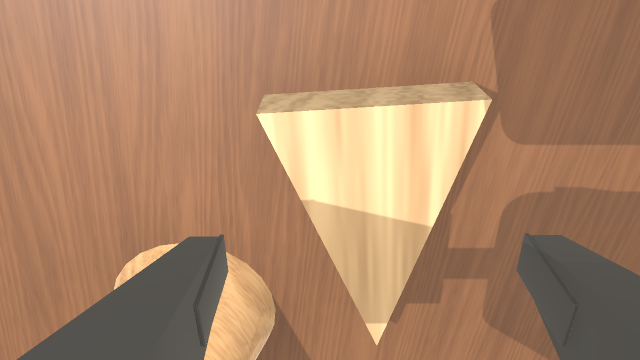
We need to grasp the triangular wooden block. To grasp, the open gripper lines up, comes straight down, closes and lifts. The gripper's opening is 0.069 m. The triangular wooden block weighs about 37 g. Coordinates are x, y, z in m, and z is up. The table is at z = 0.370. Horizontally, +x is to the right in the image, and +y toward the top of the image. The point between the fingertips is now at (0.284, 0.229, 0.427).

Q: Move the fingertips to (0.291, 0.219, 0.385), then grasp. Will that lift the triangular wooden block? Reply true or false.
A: true

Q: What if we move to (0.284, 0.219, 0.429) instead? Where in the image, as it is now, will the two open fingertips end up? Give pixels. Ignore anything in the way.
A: (228, 293) and (514, 292)

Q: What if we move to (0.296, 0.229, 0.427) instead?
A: (276, 253) and (570, 252)

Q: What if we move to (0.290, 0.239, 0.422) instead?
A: (249, 206) and (543, 204)
